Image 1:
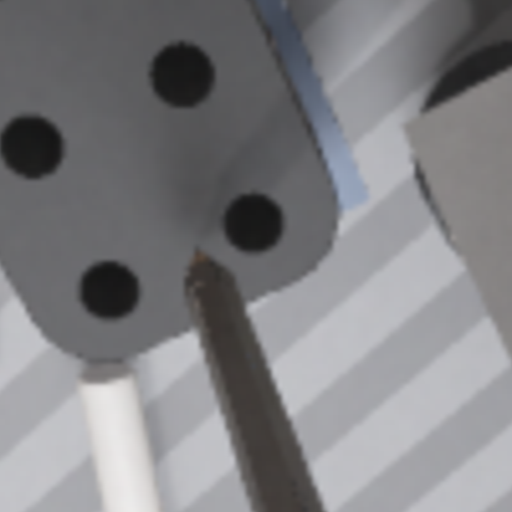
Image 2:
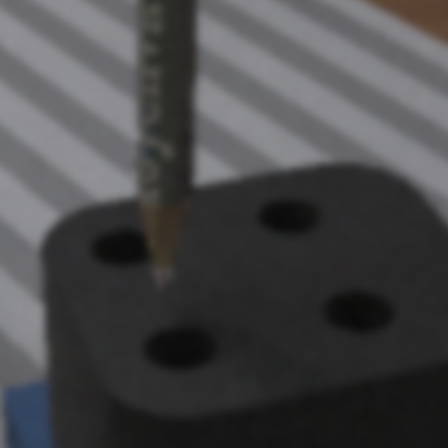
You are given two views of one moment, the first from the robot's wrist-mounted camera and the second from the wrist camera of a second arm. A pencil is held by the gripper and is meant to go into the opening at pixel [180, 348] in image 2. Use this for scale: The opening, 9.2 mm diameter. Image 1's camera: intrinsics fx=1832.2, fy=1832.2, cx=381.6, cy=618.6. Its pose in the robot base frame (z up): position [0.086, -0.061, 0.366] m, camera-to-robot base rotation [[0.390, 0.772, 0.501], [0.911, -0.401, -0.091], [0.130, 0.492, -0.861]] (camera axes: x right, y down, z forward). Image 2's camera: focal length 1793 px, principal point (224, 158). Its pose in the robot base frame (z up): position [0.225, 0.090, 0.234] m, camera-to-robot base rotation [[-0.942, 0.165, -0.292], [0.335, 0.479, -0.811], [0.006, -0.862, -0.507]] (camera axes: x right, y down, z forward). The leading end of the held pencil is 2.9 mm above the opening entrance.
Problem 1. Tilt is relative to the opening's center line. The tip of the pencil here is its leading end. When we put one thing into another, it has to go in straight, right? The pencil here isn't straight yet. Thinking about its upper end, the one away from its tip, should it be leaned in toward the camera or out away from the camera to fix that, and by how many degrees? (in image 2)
Out away from the camera, 4 degrees.
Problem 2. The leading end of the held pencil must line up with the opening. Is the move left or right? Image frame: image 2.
right
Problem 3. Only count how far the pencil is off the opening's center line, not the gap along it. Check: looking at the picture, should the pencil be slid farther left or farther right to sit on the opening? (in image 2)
Farther right
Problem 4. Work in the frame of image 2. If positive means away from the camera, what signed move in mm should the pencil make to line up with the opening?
-8.8 mm
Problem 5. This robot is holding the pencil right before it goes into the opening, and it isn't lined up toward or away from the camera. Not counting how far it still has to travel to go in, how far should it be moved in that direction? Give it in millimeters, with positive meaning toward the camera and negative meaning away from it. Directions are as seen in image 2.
+8.8 mm
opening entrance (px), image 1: (253, 223)
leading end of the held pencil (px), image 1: (197, 251)
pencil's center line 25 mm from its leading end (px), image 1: (216, 305)
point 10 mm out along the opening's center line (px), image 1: (258, 245)
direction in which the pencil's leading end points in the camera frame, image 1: [-0.19, -0.47, 0.86]
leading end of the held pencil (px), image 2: (163, 287)
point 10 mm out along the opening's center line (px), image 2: (180, 280)
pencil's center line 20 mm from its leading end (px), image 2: (164, 155)
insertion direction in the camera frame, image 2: [-0.01, 0.86, 0.51]
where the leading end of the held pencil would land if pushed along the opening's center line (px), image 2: (163, 306)
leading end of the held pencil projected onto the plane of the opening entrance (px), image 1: (196, 245)
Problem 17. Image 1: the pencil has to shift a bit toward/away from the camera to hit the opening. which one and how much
toward, 1.7 mm
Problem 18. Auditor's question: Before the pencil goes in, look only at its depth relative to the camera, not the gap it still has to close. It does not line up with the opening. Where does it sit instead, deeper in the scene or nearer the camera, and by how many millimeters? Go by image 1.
Deeper in the scene, 1.7 mm
